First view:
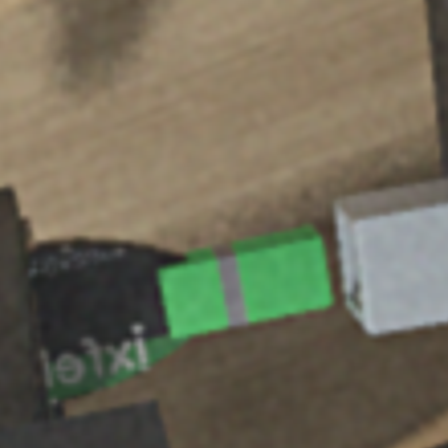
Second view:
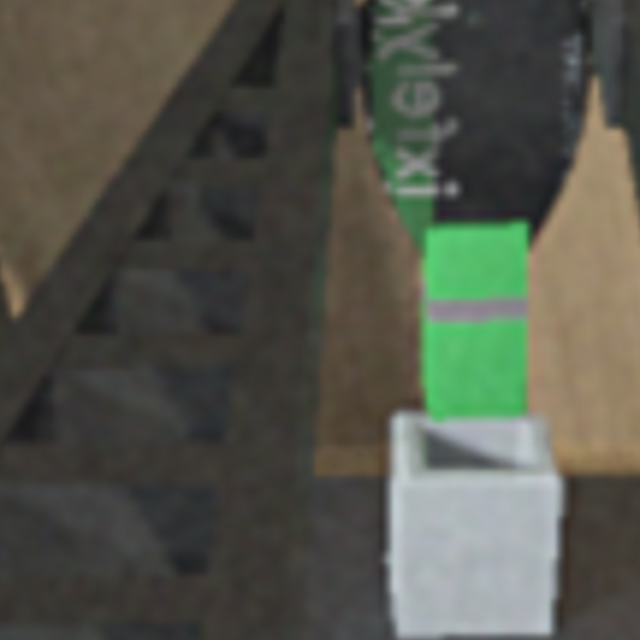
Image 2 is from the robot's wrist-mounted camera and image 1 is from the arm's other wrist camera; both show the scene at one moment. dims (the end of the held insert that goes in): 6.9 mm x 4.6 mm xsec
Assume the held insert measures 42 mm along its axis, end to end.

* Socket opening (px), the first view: (350, 265)
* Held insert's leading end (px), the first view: (322, 264)
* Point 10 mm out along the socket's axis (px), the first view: (246, 284)
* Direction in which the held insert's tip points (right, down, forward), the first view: [0.97, -0.21, -0.09]
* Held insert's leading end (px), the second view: (475, 403)
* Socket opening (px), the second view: (476, 444)
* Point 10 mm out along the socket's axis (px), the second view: (483, 326)
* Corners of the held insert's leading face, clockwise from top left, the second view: (424, 388), (519, 384), (526, 418), (429, 422)
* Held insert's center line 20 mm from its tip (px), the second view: (475, 156)
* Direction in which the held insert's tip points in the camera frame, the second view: [0.01, 0.93, 0.37]
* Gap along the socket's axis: 2 mm
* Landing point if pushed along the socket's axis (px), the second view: (473, 429)
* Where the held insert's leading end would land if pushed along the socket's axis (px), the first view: (345, 260)
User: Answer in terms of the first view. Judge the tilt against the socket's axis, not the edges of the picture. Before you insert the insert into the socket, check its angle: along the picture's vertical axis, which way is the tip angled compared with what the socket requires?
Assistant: Up
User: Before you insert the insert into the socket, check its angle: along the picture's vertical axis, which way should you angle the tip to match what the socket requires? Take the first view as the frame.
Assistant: Down
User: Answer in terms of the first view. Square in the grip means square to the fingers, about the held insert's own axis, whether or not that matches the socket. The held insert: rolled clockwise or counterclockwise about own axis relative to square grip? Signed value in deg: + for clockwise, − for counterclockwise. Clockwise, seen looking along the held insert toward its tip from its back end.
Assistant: -4
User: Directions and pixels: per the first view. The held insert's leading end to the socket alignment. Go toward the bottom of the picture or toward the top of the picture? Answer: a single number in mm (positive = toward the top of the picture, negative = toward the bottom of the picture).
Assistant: -1
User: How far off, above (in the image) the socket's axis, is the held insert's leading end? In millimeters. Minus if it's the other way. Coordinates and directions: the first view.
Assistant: 1
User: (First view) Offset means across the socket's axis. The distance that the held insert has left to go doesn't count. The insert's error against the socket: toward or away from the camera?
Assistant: Away
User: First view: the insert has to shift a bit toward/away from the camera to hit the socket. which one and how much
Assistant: toward, 2 mm
